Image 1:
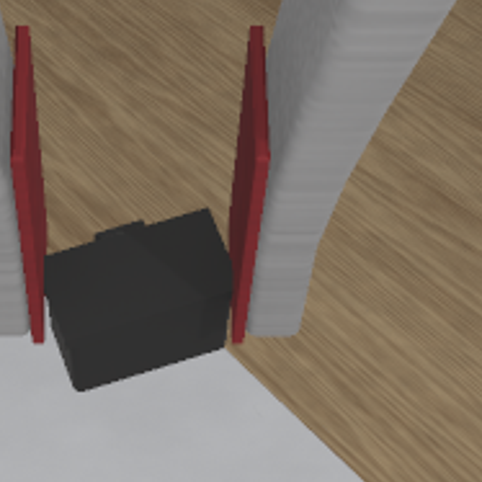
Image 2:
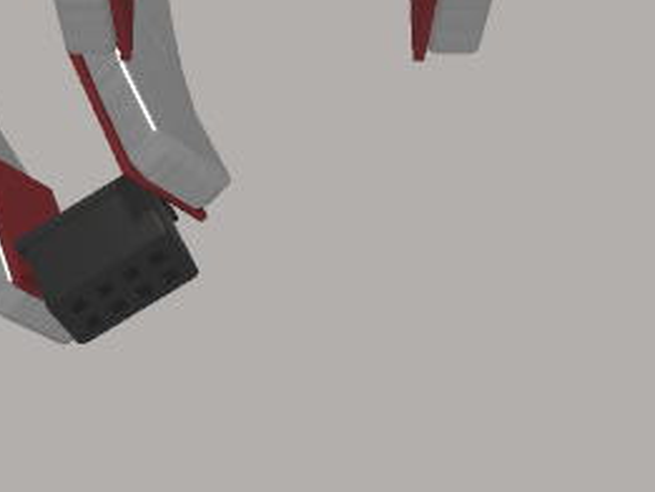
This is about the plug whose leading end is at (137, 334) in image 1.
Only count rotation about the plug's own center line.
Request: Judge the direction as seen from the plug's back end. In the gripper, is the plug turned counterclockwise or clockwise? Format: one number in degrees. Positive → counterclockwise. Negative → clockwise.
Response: 19

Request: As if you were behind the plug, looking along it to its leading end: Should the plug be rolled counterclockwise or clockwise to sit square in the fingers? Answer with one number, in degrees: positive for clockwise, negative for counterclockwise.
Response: 19

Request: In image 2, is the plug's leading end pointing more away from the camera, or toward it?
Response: toward

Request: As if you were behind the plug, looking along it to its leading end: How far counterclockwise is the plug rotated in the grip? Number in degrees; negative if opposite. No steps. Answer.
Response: 19

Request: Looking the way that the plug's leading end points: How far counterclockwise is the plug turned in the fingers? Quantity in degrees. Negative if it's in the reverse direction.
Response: 19
